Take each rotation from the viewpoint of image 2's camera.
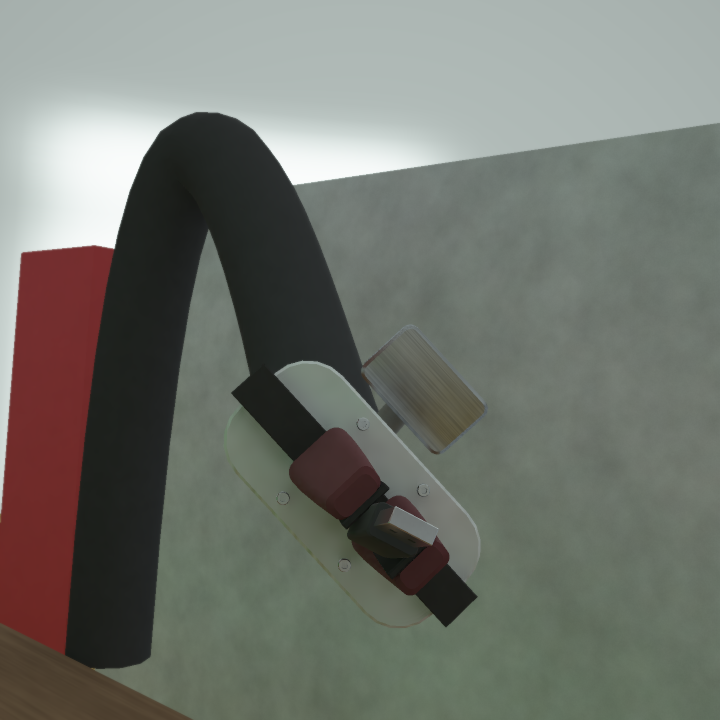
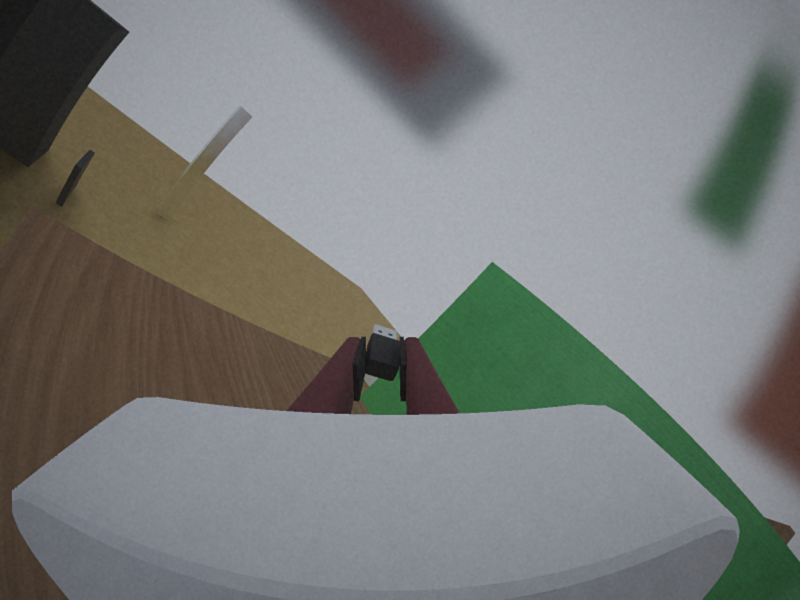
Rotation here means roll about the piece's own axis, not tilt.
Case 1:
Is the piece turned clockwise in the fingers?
yes
